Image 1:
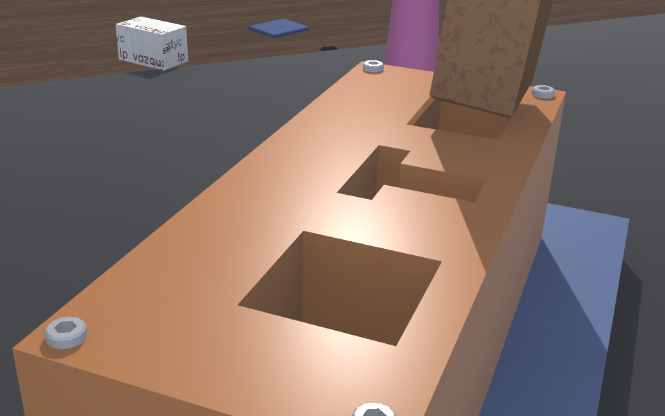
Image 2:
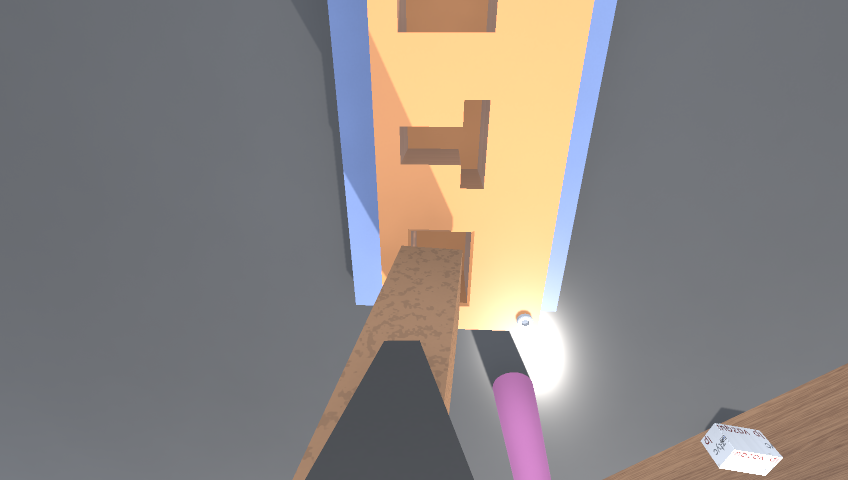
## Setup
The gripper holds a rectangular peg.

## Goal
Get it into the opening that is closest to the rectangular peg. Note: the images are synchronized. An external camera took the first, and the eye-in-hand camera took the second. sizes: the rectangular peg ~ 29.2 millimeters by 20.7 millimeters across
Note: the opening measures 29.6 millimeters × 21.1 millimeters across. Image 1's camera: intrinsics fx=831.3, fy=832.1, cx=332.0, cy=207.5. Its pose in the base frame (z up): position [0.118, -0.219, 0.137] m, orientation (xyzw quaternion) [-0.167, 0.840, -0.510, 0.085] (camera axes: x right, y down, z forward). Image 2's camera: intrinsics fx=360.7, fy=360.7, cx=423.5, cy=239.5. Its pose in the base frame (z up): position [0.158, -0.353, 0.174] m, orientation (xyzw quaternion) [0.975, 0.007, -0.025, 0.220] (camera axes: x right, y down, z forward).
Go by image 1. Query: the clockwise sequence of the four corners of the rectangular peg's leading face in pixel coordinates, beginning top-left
(460, 67), (527, 83), (508, 117), (433, 98)
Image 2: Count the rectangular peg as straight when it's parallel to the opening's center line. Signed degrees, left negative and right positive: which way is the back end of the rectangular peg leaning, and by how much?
-6°
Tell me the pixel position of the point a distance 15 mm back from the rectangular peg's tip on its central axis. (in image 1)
(495, 34)
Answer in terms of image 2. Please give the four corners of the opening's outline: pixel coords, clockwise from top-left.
(410, 231), (471, 233), (466, 304), (411, 302)
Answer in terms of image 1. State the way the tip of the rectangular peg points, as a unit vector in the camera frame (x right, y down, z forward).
[-0.12, 0.86, 0.49]
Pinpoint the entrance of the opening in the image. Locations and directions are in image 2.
(440, 269)
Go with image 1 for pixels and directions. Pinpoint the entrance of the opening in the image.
(467, 110)
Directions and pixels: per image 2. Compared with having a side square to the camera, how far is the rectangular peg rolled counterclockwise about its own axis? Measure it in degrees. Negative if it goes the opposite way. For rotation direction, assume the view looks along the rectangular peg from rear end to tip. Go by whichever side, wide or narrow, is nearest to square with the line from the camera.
11
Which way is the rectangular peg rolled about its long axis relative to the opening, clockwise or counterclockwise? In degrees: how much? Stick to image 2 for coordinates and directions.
0°
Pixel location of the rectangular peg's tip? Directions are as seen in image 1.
(482, 90)
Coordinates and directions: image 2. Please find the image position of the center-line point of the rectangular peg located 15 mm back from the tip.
(425, 308)
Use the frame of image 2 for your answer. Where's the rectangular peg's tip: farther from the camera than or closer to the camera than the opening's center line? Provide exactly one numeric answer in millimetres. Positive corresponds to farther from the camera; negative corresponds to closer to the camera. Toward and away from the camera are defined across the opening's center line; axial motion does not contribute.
2.8
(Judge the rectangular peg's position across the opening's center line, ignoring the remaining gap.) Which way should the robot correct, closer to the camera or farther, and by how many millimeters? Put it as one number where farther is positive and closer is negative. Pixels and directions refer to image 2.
-2.8 mm
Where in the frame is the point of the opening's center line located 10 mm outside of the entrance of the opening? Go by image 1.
(471, 73)
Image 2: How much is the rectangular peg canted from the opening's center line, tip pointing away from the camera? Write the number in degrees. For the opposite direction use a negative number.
0
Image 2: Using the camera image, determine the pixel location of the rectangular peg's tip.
(431, 283)
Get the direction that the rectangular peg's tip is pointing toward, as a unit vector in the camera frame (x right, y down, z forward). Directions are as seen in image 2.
[0.15, -0.43, 0.89]
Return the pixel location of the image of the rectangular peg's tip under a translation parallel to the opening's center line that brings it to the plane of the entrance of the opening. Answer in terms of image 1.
(480, 109)
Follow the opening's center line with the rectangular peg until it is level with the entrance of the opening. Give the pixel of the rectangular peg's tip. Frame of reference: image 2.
(432, 275)
